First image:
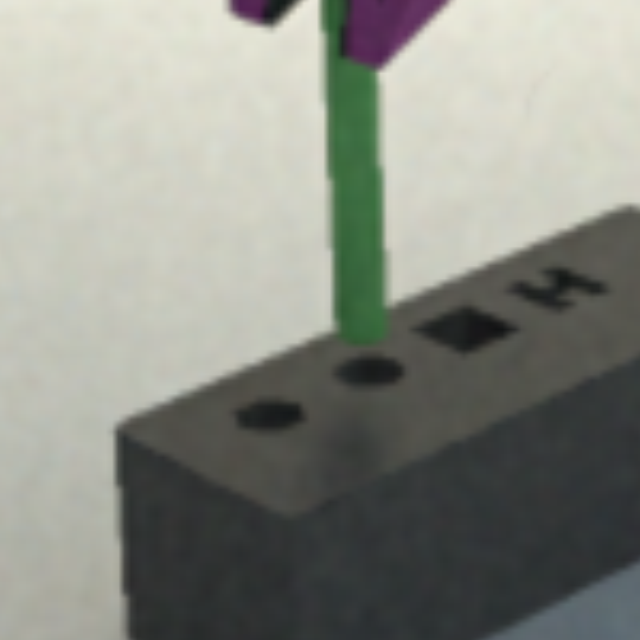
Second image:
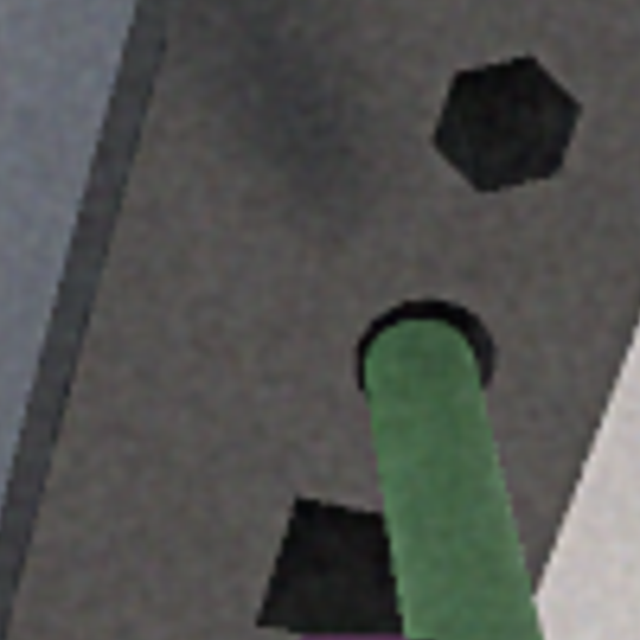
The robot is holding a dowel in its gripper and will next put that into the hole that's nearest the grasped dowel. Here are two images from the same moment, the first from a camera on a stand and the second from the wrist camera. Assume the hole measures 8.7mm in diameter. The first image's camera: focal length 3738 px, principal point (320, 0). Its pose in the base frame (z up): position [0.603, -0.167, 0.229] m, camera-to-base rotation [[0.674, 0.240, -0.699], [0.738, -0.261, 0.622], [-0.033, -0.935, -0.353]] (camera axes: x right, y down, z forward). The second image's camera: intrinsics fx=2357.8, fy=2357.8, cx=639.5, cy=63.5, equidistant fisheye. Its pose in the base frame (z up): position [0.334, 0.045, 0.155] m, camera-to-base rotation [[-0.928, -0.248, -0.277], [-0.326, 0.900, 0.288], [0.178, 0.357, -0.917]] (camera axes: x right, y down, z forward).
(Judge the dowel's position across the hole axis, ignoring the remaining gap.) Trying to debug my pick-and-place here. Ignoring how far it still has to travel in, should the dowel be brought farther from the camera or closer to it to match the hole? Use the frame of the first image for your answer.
Farther
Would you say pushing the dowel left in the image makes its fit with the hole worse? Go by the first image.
Yes
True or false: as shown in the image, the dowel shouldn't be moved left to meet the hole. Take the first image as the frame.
True
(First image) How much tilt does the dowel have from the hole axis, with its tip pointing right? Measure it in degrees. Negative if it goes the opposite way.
0.4
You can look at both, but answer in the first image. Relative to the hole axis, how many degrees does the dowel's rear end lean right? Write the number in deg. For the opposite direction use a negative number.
-0.4
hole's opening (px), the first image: (369, 371)
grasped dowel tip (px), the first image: (361, 335)
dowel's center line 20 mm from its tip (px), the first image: (355, 183)
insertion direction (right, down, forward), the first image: [0.03, 0.94, 0.35]
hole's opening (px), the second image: (425, 362)
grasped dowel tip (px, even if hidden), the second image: (418, 365)
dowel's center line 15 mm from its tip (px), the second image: (444, 494)
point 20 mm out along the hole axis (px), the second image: (461, 537)
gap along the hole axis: 6.5 mm
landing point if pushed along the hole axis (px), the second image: (408, 314)
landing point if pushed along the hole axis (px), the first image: (363, 384)
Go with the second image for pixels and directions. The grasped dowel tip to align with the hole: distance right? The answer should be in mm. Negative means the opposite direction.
0.4
